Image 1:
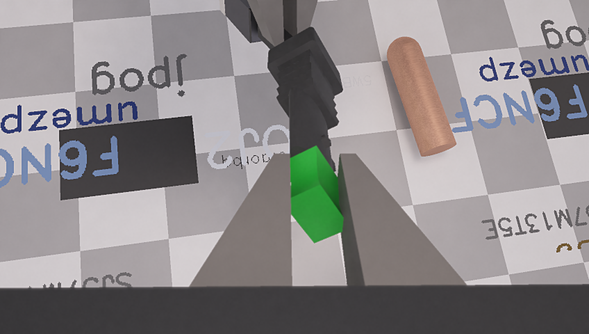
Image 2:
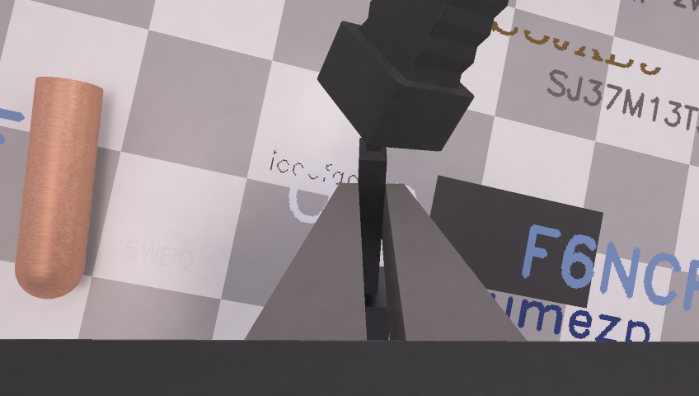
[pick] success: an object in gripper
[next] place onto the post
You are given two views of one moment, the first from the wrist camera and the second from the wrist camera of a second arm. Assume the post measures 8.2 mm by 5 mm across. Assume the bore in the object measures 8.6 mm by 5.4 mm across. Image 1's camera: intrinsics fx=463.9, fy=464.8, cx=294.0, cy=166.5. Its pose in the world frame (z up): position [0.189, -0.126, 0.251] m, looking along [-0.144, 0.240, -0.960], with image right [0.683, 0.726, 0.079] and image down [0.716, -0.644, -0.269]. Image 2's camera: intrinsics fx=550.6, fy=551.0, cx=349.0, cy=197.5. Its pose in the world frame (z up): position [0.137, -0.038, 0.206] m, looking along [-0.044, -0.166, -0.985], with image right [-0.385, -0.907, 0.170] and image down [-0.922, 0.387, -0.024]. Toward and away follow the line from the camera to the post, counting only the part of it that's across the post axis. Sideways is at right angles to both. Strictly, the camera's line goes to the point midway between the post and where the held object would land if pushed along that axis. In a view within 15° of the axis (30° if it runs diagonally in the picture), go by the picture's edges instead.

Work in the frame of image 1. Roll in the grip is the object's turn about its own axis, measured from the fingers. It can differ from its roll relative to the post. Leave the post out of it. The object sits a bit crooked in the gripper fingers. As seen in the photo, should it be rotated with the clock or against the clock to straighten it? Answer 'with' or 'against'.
with

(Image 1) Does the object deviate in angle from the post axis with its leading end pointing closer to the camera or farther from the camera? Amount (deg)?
15.5° farther

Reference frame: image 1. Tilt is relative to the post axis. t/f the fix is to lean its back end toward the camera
false

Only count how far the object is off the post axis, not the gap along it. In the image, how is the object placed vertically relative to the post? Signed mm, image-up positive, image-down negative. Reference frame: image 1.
+0.6 mm

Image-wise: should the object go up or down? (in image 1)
Down

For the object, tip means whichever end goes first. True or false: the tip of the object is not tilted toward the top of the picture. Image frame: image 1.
False

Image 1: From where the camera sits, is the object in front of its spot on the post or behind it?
in front

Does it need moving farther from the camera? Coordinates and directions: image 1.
Yes.

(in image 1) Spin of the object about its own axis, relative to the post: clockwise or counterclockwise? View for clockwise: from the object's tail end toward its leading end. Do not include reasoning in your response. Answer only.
counterclockwise

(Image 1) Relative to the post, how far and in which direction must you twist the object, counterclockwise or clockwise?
Twist it 30.8° clockwise.
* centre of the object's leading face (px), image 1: (304, 63)
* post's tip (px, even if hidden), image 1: (298, 59)
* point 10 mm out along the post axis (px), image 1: (310, 71)
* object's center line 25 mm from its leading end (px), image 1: (307, 100)
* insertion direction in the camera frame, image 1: [-0.40, -0.56, 0.73]
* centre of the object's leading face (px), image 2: (378, 114)
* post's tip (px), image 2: (373, 143)
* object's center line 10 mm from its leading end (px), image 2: (404, 64)
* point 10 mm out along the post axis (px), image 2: (376, 92)
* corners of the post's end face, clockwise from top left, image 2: (366, 135), (379, 136), (380, 151), (366, 151)
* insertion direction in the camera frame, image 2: [-0.02, 0.83, 0.56]
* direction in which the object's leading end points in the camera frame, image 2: [-0.40, 0.75, 0.53]
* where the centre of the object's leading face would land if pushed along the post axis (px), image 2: (376, 147)
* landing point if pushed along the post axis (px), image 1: (296, 55)
